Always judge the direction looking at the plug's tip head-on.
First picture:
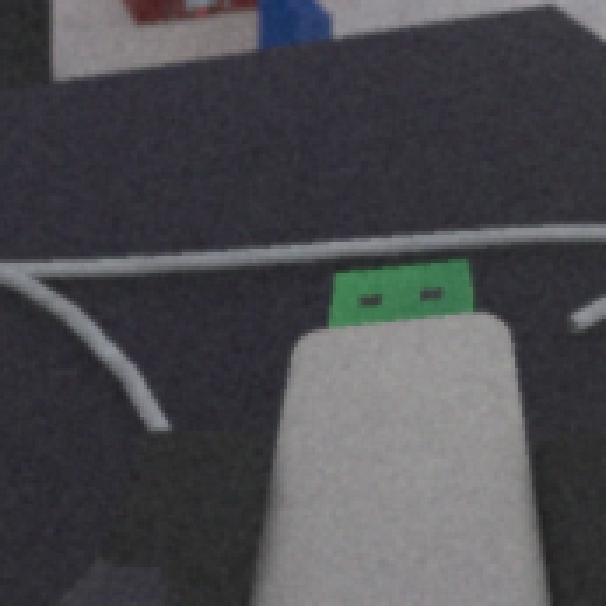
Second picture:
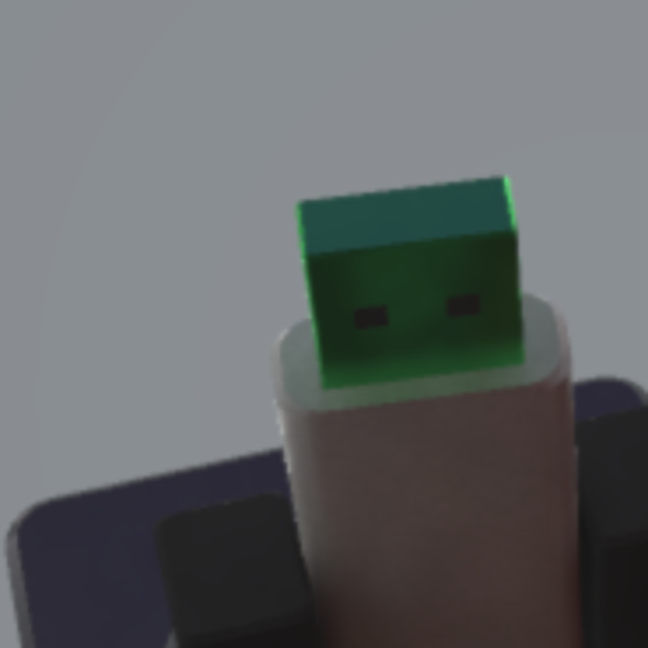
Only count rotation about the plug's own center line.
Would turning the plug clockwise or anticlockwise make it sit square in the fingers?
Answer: anticlockwise

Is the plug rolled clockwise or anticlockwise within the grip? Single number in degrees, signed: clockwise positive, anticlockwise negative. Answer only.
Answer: 7
